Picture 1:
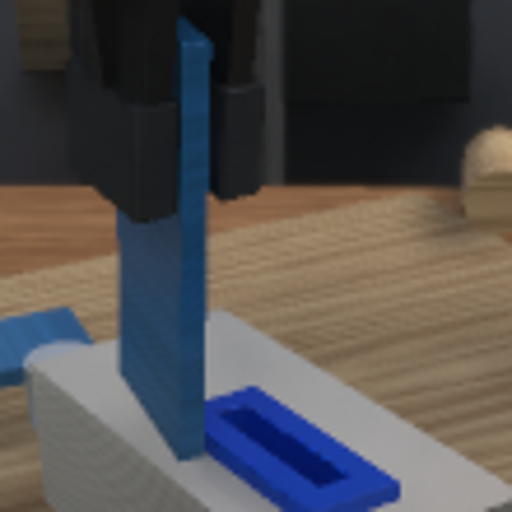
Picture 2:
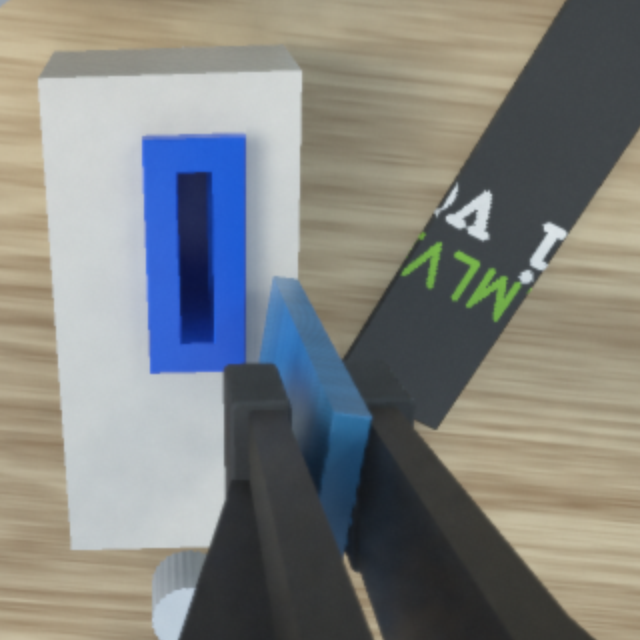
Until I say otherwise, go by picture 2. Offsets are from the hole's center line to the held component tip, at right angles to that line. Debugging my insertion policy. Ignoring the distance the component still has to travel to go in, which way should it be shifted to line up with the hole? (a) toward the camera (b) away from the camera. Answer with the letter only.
a

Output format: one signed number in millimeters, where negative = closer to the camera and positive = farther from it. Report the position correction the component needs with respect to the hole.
-19.7

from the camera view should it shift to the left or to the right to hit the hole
to the left

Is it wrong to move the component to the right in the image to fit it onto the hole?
Yes

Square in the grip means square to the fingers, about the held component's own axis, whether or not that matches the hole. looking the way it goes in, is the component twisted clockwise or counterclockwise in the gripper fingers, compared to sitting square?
clockwise

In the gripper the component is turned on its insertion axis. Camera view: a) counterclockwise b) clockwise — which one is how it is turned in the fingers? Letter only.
b

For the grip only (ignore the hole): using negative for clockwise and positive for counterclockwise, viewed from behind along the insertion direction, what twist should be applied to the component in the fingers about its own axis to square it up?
9°

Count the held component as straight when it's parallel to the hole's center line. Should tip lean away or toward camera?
toward

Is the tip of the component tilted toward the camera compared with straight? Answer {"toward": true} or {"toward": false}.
{"toward": false}

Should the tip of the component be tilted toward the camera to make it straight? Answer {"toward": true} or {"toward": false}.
{"toward": true}

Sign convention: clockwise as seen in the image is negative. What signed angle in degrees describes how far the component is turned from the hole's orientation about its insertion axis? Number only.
-9
